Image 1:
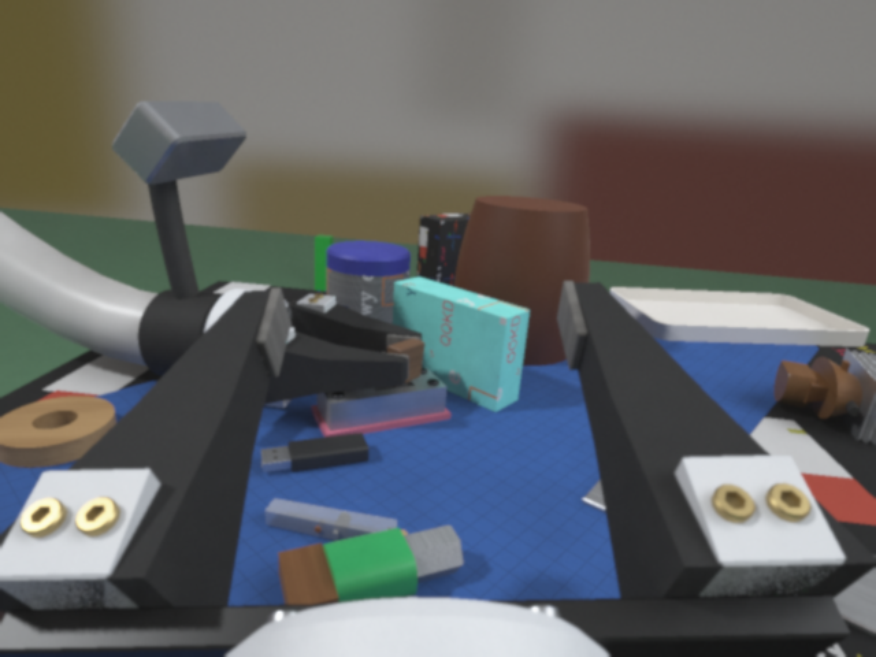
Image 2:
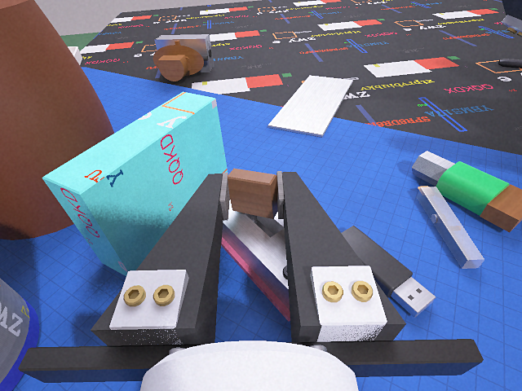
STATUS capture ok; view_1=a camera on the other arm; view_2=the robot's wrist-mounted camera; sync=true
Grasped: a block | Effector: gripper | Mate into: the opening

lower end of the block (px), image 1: (402, 380)
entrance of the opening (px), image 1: (392, 384)
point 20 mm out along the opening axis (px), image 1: (394, 349)
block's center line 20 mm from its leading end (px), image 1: (406, 345)
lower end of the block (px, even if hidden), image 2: (255, 210)
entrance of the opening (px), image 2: (262, 219)
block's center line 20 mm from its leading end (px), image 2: (251, 176)
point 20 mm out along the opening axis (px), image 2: (260, 187)
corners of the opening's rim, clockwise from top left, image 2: (241, 211), (255, 203), (284, 227), (270, 237)
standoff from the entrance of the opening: 2 mm
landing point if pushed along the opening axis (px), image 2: (256, 213)
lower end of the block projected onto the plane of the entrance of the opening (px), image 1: (401, 383)
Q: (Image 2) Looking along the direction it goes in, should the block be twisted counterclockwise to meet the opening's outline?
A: No.
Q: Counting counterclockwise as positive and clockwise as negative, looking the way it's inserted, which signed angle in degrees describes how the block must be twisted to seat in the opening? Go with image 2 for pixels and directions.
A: -29°
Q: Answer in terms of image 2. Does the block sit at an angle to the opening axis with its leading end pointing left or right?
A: right
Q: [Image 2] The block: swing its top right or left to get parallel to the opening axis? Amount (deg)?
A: right, 2°
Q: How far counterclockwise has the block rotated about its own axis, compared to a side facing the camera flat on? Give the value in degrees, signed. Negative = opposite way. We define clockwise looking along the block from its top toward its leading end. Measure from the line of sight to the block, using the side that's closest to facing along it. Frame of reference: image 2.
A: -29
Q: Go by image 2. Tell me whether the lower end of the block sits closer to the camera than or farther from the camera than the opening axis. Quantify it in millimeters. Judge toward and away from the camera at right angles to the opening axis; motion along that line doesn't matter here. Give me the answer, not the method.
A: farther, 4 mm
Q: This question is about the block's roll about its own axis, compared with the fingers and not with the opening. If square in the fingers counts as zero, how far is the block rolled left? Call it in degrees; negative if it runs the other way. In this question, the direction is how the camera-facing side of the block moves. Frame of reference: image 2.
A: +23
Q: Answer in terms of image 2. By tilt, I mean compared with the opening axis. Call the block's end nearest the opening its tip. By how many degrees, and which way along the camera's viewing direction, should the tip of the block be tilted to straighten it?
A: 4° away from the camera
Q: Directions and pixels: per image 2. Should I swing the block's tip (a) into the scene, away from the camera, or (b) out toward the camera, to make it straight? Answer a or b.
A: a
